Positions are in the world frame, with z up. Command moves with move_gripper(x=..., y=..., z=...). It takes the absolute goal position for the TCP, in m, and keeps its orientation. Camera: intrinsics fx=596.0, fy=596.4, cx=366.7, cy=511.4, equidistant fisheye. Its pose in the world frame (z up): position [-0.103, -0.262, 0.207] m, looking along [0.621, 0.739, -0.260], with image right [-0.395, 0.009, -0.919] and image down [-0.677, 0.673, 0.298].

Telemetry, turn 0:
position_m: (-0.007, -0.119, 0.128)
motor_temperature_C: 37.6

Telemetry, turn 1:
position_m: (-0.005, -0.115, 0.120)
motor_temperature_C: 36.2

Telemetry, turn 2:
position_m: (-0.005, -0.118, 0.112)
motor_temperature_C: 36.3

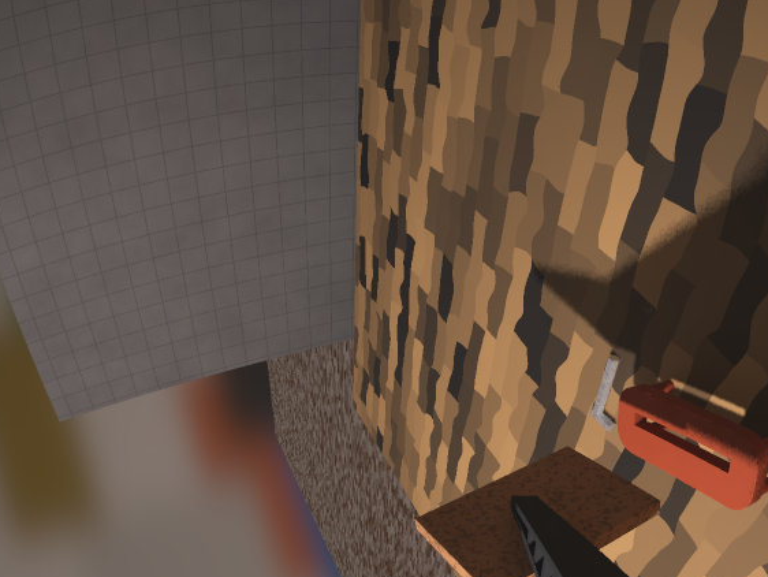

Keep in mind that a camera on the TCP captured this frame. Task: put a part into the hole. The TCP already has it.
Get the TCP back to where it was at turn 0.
move_gripper(x=-0.007, y=-0.119, z=0.128)

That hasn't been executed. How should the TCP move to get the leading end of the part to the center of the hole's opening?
move_gripper(x=-0.005, y=-0.125, z=0.079)

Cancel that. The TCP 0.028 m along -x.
move_gripper(x=-0.033, y=-0.118, z=0.112)
